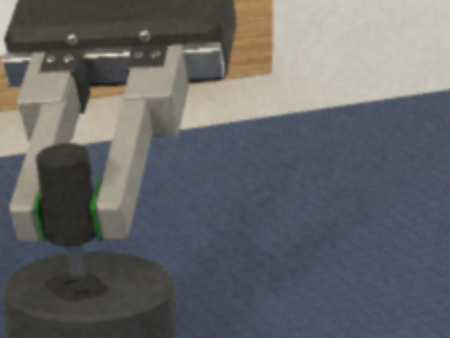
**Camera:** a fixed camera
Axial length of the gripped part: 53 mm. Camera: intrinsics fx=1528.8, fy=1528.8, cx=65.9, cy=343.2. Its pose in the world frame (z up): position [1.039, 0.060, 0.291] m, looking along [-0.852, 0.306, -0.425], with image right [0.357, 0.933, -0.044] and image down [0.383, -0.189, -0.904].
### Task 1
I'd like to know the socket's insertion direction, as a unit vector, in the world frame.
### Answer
[0.00, 0.00, -1.00]
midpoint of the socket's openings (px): (76, 286)

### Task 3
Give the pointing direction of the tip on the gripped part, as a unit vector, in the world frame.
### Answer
[0.00, 0.09, -1.00]

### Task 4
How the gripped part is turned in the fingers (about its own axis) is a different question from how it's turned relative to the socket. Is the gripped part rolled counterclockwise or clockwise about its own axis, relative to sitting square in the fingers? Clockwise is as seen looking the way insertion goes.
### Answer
counterclockwise
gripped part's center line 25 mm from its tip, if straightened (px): (74, 214)

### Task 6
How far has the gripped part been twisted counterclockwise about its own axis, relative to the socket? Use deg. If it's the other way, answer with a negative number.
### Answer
-18

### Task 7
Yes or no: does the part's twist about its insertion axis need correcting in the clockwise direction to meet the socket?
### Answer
No

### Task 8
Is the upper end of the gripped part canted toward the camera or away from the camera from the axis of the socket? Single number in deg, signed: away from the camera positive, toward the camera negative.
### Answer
-2

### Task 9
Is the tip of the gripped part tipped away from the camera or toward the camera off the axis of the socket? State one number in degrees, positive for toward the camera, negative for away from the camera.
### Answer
-2

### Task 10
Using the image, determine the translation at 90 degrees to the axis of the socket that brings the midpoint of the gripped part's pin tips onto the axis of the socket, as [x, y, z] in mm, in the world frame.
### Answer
[-1.6, 0.0, 0.0]
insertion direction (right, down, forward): [0.04, 0.90, 0.42]
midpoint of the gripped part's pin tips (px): (77, 270)

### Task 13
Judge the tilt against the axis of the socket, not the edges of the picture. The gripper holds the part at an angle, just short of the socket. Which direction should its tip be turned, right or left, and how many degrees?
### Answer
Left, 5 degrees

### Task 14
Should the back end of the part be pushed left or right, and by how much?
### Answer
Right, 5°
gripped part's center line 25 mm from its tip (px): (70, 215)
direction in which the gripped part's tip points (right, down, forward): [0.12, 0.88, 0.45]

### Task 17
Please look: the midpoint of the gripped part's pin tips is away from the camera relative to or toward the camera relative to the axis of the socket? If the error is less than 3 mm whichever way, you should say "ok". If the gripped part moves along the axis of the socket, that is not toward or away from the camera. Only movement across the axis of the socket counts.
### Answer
ok
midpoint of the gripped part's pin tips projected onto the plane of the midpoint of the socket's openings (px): (78, 288)
